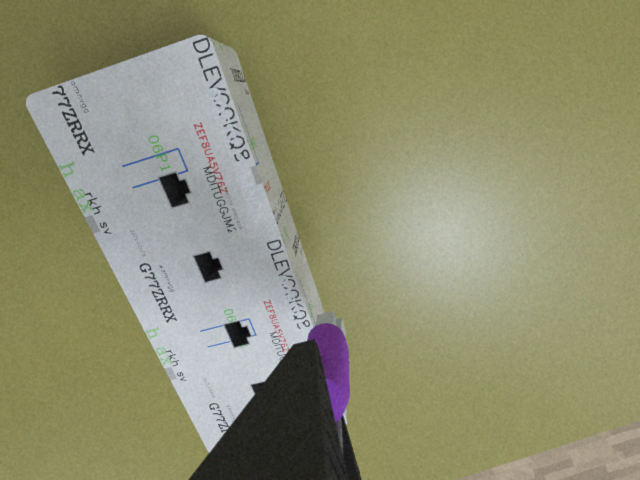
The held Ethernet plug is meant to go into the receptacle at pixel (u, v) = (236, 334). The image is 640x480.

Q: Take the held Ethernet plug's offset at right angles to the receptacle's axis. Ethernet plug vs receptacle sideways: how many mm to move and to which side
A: 36.1 mm, left
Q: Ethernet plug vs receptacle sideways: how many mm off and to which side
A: 36.1 mm, right
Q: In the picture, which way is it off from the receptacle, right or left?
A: right
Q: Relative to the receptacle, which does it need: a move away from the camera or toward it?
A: away
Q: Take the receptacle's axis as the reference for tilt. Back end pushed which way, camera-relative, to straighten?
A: Away from the camera.
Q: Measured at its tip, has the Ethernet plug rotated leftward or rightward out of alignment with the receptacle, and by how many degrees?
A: Rightward, 3.4°
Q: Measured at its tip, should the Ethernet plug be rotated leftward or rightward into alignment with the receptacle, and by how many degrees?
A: Leftward, 3.4°
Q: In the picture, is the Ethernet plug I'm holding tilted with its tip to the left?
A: No
